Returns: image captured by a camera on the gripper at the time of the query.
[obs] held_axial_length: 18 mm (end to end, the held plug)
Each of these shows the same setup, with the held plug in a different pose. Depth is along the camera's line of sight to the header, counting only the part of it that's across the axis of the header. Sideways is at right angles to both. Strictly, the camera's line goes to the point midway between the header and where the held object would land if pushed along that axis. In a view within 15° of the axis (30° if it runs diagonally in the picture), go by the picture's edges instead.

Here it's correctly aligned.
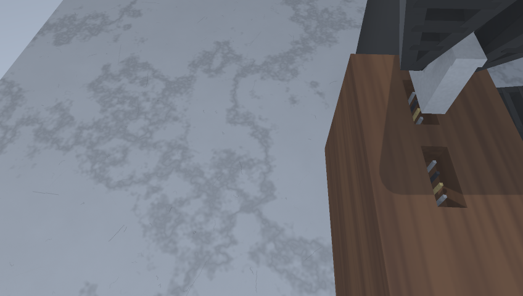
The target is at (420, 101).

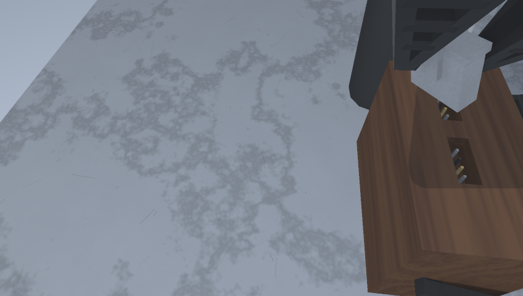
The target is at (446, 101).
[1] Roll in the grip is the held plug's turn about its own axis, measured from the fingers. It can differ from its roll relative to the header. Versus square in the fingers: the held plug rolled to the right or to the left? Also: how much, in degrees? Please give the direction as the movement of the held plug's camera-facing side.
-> 30.3° right

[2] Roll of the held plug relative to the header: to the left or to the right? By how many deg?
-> 33.7° right
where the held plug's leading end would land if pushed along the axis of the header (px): (413, 135)

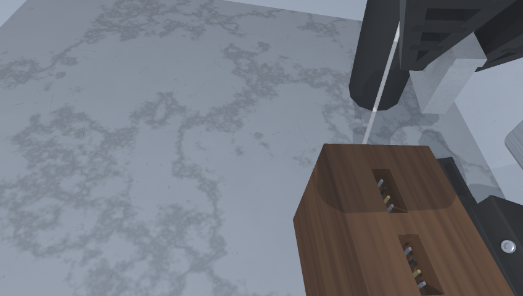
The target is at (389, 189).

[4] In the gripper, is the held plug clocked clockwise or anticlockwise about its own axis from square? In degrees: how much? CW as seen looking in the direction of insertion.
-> 0.0°

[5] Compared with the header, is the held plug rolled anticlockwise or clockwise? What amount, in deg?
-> 7.6° clockwise
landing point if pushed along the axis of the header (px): (379, 163)

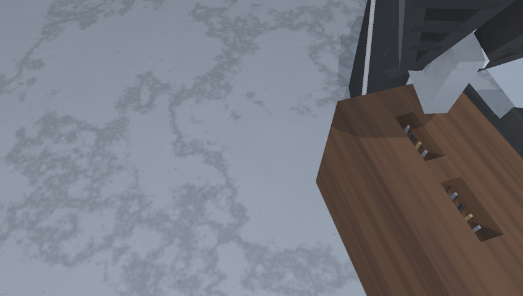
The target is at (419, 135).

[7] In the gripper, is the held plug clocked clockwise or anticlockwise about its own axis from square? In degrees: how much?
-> 4.6° anticlockwise

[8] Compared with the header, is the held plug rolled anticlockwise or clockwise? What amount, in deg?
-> 14.7° clockwise
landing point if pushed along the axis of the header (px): (408, 120)

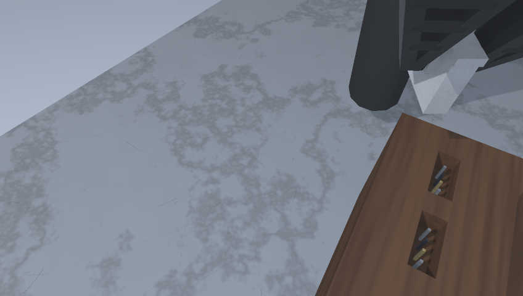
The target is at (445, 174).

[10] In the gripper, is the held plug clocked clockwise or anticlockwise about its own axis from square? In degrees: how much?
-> 2.3° anticlockwise

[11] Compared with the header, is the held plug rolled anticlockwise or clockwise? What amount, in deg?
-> 29.5° anticlockwise
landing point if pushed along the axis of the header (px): (399, 137)

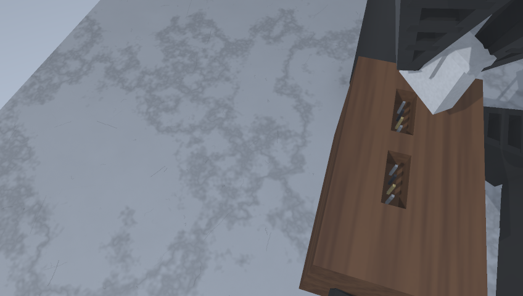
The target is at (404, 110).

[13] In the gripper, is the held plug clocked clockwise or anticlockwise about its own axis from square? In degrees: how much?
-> 23.2° anticlockwise

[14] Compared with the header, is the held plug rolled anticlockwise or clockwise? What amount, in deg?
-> 37.6° anticlockwise
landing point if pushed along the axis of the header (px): (406, 117)

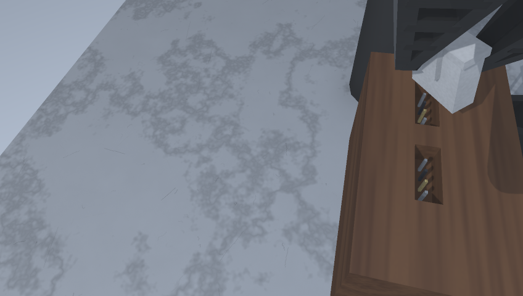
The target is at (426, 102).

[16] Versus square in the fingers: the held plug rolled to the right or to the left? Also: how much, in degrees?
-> 24.6° right

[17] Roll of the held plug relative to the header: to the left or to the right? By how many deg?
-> 36.0° right
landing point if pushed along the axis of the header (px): (429, 110)

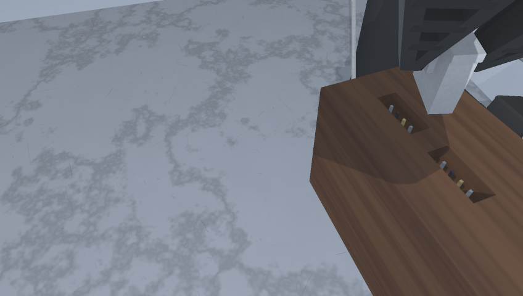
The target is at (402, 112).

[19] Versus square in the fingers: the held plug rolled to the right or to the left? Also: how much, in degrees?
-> 0.0°

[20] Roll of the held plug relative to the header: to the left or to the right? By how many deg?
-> 22.4° left
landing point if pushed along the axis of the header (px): (419, 118)
